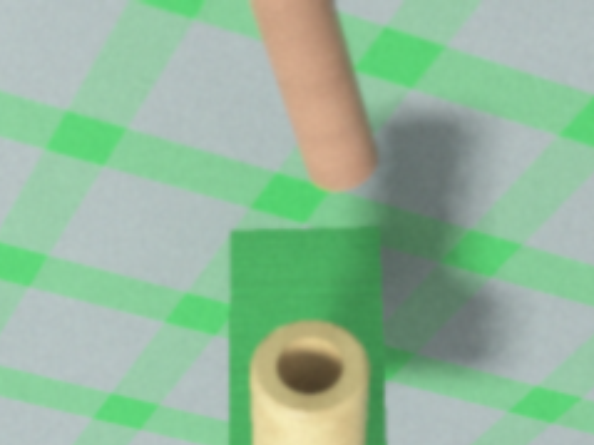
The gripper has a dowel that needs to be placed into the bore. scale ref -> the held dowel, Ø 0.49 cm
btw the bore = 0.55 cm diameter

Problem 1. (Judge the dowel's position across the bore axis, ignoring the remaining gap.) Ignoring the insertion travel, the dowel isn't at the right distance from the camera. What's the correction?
Move it farther from the camera.
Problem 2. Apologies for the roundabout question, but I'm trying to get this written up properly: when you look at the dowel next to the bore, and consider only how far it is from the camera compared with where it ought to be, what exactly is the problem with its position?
It's too close to the camera
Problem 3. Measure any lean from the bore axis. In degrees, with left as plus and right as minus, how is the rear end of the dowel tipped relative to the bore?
+13°
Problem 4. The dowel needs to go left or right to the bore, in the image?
Left
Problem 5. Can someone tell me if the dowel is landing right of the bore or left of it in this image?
It's landing right of it.
